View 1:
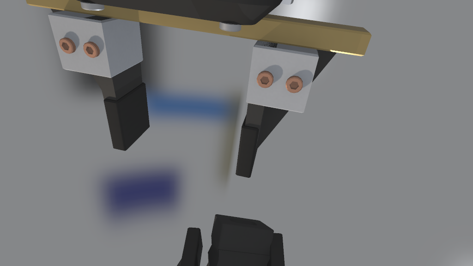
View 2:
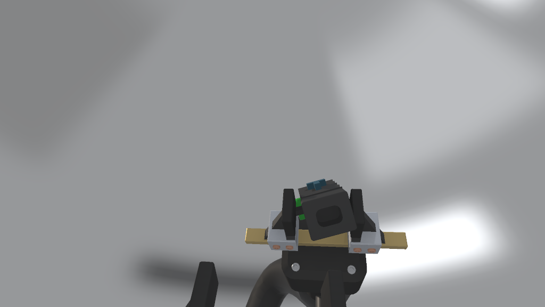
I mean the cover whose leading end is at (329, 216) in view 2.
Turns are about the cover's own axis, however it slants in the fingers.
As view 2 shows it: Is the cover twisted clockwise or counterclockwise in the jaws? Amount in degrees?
15 degrees counterclockwise
